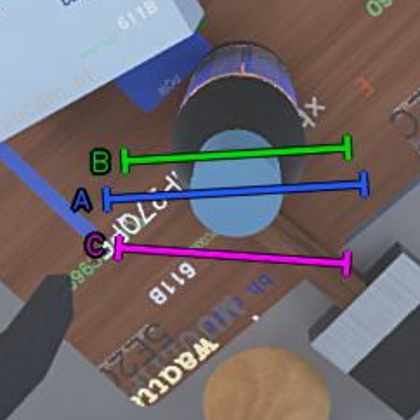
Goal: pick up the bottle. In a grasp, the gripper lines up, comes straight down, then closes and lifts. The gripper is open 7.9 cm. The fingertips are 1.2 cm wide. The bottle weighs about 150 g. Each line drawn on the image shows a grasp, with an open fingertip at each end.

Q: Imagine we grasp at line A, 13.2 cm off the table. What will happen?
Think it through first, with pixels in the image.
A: Open fingertips: (106, 199) and (364, 184)
Way in: clear.
The fingers overlap it by 0.4 cm from their tips.
Width at the pads: 2.7 cm
Once gripped, the pads press on it head-on.
Weight: about 150 g
Center of mass: (239, 121), 0.1 cm horizontally from the middle of where it's gripped
The pads can hold that.
Answer: It's held firmly, and lifts cleanly.
